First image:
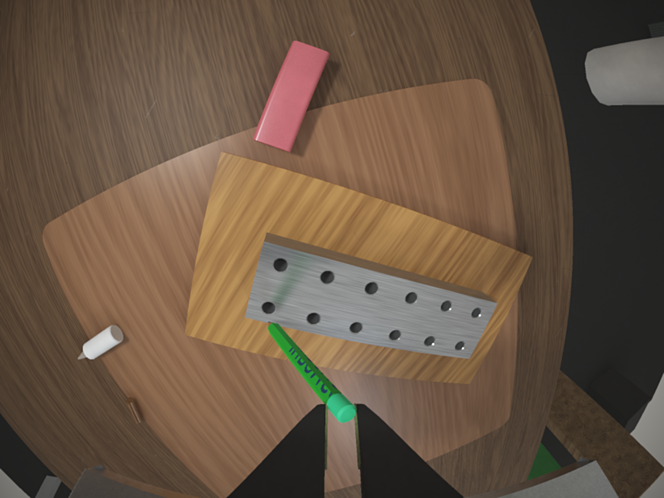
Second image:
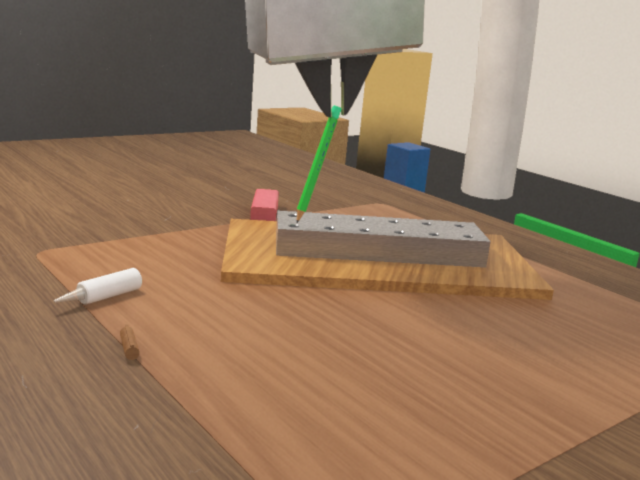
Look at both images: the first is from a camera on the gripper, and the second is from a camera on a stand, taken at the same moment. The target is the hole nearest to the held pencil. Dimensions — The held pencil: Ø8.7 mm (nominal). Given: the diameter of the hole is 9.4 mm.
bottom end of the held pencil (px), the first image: [268, 322]
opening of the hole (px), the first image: [268, 308]
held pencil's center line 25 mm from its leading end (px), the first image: [279, 335]
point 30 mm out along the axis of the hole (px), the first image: [266, 330]
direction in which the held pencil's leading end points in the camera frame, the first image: [-0.45, -0.13, 0.89]
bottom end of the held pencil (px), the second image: [296, 223]
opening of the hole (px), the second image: [293, 225]
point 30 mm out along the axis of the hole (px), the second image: [296, 194]
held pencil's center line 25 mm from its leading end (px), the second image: [305, 197]
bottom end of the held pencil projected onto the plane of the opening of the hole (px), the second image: [296, 228]
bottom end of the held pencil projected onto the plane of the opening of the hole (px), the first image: [269, 318]

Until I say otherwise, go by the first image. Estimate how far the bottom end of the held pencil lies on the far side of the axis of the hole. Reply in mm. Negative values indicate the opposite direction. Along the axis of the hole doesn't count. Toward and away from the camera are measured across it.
8.0

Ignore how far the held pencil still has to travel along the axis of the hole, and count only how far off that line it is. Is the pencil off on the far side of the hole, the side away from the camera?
Yes

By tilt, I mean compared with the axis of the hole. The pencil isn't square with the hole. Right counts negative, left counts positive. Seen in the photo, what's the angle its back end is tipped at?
-17°

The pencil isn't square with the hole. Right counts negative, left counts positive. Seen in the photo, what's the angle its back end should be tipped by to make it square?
17°

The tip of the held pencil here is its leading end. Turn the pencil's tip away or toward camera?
toward

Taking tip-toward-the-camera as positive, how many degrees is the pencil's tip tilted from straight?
-11 degrees
